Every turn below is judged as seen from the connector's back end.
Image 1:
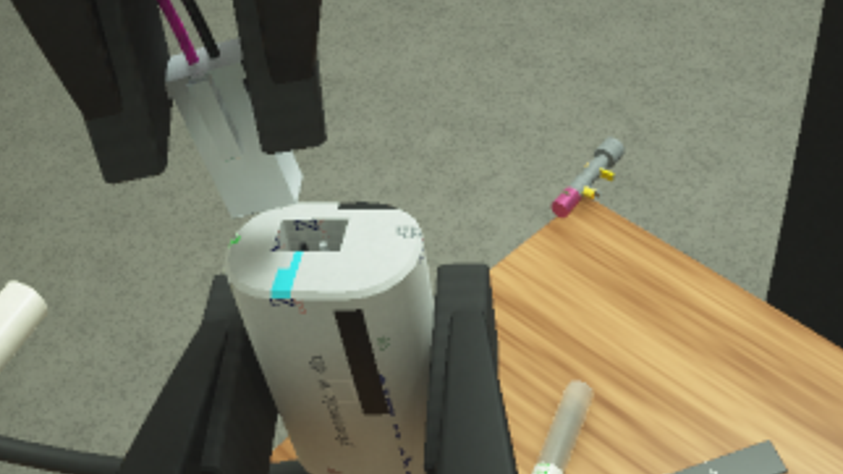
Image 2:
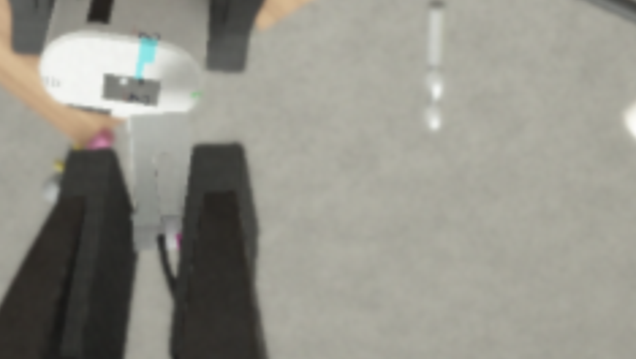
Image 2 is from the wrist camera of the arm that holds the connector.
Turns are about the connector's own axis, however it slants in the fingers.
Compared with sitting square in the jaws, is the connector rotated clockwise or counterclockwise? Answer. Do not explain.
clockwise
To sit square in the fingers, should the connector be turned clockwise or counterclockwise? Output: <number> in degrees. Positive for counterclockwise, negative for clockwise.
10.9
